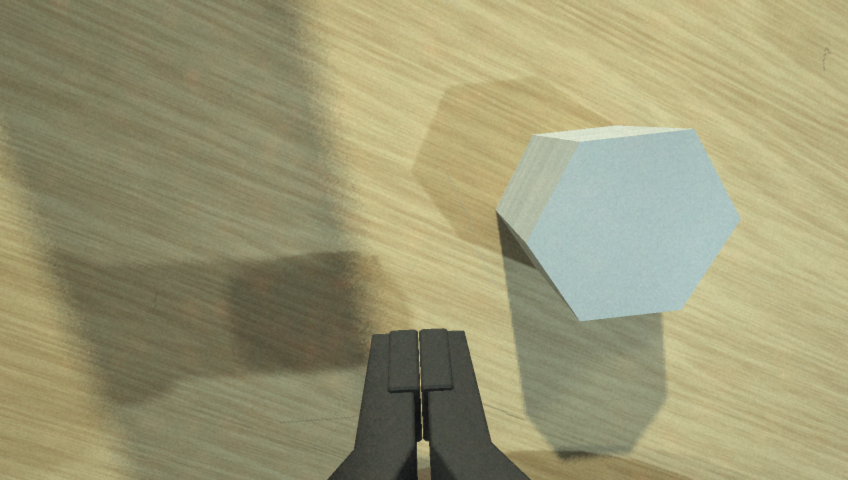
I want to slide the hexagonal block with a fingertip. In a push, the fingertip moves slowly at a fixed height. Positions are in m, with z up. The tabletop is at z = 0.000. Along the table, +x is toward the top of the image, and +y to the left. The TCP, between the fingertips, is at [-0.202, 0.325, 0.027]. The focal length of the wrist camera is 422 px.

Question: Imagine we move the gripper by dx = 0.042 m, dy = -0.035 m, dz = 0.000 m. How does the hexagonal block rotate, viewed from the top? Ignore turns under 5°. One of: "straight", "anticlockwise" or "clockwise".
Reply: clockwise
